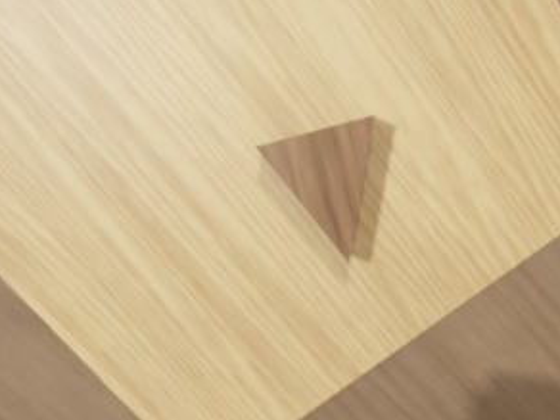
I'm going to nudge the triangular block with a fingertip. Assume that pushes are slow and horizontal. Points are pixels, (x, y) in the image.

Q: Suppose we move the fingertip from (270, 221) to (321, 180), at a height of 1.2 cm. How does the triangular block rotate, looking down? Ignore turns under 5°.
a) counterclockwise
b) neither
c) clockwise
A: b
